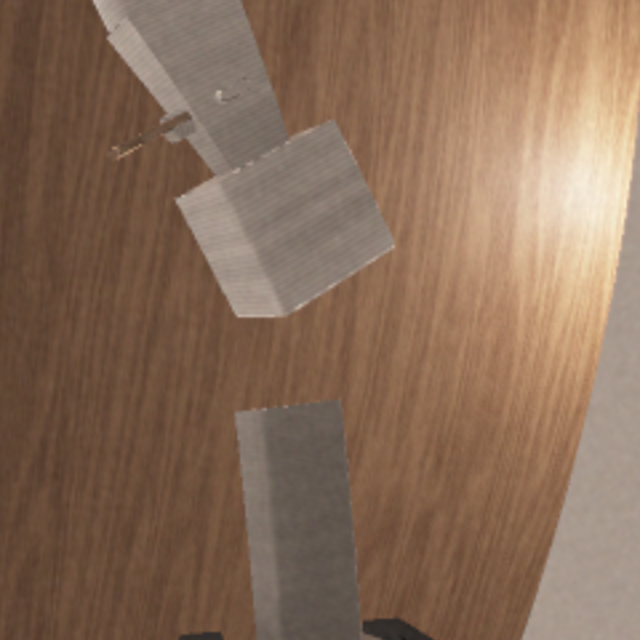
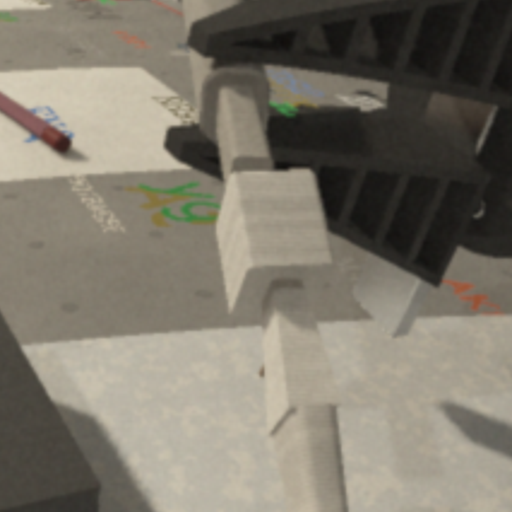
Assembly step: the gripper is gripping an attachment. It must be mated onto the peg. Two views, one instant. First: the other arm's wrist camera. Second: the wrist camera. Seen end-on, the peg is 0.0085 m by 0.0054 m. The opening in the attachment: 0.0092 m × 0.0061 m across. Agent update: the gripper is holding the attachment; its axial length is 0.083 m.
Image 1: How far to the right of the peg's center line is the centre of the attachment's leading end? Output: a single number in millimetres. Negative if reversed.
3.8
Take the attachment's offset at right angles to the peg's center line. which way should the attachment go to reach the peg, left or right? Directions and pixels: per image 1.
left
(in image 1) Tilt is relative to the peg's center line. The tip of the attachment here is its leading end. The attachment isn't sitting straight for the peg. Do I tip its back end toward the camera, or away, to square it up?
Away
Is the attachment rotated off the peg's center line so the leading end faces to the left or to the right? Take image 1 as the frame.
right
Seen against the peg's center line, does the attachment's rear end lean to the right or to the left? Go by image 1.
left
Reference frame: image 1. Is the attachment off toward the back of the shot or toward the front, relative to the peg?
Toward the back
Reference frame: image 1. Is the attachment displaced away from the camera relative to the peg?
Yes
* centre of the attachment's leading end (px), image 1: (315, 283)
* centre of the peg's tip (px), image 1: (287, 405)
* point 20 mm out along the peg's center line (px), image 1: (256, 179)
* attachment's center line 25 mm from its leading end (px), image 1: (182, 30)
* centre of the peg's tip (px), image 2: (250, 183)
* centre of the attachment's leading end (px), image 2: (262, 199)
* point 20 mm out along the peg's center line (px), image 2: (267, 277)
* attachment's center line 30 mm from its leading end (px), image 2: (306, 442)
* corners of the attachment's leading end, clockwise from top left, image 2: (229, 171), (315, 169), (291, 225), (214, 228)
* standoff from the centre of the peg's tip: 10.4 mm
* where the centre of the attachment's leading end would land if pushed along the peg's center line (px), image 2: (253, 156)
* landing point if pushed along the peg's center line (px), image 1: (331, 400)
